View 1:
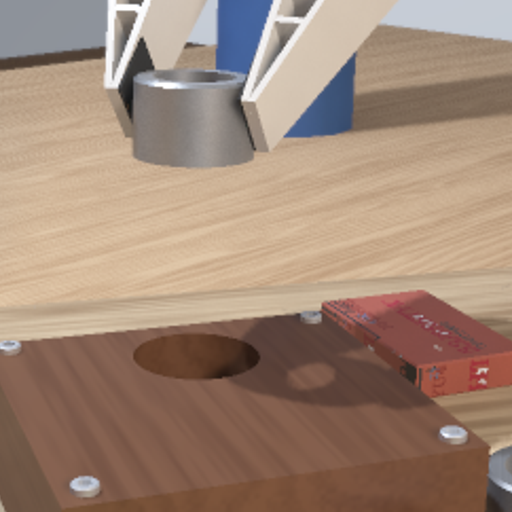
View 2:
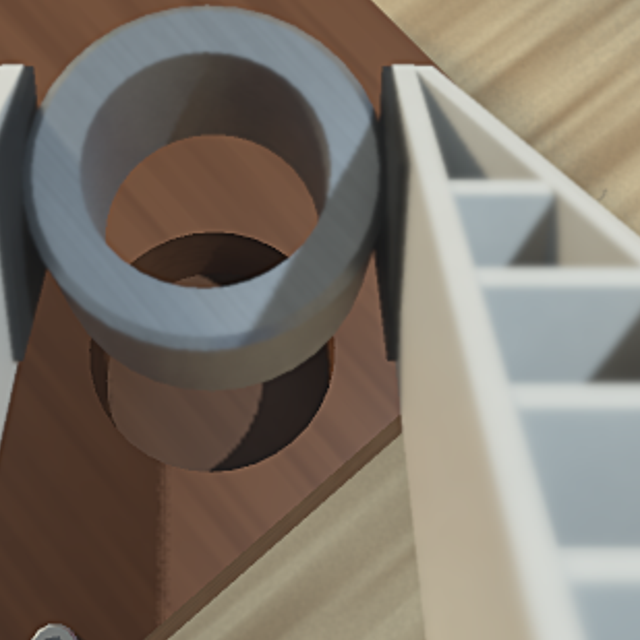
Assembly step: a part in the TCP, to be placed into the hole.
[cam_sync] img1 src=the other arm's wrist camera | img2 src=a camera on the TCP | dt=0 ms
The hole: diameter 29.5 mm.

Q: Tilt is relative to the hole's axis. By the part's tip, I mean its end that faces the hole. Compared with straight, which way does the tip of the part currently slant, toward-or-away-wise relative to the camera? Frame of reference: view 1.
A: Toward the camera
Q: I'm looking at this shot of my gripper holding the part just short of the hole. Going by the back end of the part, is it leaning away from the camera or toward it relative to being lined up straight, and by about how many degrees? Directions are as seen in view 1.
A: Away from the camera, 1.6°
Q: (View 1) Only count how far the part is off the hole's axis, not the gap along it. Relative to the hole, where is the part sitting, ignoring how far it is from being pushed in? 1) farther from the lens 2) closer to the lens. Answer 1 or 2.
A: 1
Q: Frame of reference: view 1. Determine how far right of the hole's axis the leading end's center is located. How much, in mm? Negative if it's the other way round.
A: -1.5
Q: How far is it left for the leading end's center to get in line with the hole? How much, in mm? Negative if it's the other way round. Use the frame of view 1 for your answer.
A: -1.5
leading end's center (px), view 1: (193, 155)
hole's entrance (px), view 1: (196, 355)
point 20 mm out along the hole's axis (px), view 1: (198, 273)
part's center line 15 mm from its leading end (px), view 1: (194, 88)
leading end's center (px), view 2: (212, 234)
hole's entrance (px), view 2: (212, 348)
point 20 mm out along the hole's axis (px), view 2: (204, 305)
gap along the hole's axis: 46.9 mm
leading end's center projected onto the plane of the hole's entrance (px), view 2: (228, 355)
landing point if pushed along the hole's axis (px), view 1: (190, 353)
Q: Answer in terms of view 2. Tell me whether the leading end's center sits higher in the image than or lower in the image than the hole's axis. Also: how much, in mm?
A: lower, 0.8 mm
